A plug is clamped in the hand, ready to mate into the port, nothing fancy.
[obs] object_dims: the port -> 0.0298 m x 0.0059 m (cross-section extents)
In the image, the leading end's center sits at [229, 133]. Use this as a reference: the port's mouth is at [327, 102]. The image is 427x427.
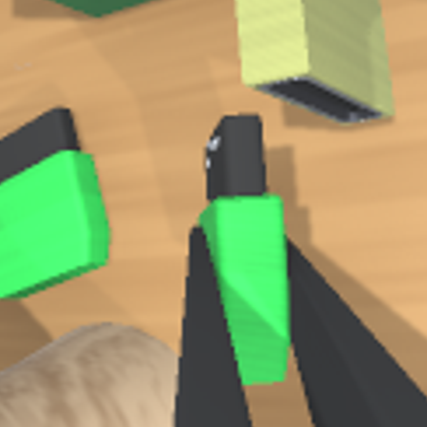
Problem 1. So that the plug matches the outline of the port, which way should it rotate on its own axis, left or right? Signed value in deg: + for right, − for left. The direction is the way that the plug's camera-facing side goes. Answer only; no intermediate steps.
-37

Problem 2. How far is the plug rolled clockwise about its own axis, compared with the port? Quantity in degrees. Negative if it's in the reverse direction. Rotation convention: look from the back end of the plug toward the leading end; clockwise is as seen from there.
37

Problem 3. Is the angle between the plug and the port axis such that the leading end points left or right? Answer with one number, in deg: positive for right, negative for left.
0

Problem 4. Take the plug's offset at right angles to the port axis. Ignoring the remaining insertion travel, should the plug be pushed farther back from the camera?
No.

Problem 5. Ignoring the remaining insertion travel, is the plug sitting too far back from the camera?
Yes.

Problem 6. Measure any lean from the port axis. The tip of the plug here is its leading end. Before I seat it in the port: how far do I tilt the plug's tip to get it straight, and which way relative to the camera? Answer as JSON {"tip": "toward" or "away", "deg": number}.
{"tip": "away", "deg": 2}

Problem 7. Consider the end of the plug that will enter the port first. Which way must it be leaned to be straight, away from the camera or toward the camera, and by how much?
Away from the camera, 2°
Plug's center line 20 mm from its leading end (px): [238, 267]
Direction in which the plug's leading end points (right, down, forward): [-0.05, -0.99, 0.15]
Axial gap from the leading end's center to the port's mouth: 3 mm
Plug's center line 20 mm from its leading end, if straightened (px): [237, 267]
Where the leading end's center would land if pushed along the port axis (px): [228, 116]
